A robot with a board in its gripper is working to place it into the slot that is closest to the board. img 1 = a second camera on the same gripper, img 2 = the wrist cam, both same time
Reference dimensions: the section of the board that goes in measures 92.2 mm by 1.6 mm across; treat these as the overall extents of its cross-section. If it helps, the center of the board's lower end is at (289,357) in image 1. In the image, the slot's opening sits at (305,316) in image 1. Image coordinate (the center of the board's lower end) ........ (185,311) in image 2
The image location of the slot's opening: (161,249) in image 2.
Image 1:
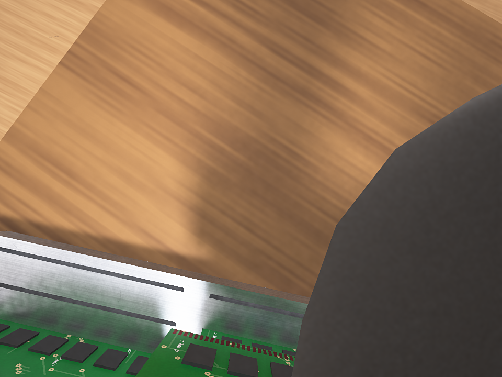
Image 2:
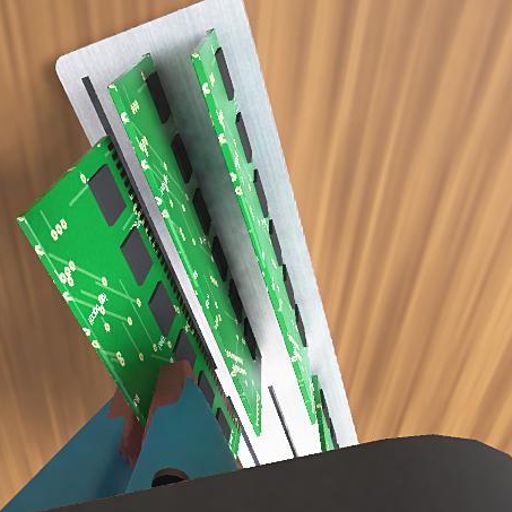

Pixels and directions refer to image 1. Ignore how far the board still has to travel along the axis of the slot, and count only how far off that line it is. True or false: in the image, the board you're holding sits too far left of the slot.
True

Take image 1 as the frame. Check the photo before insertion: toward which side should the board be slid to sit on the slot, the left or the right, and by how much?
The right, 12 mm

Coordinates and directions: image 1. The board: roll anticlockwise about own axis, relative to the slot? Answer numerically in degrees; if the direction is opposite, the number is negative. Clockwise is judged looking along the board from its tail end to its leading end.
0

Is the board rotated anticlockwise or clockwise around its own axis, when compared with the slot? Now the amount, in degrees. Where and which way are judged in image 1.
0 degrees

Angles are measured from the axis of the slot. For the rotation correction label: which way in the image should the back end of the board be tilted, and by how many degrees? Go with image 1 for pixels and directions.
Left, 3°

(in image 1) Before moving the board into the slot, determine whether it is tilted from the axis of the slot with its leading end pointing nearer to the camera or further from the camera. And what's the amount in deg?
further, 4 degrees

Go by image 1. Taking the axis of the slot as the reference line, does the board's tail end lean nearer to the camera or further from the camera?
nearer
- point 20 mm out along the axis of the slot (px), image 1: (316,340)
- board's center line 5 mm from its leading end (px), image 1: (292,364)
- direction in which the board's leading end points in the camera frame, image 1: [-0.01, 0.16, 0.99]
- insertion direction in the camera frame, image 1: [0.01, 0.07, 1.00]
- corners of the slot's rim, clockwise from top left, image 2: (85,87), (92,84), (216,364), (210,365)
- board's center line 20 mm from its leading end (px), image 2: (170,354)
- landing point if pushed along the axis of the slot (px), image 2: (193,272)
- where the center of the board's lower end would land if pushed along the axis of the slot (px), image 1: (282,326)

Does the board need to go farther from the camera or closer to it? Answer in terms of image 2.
Closer to the camera, by 4 mm.
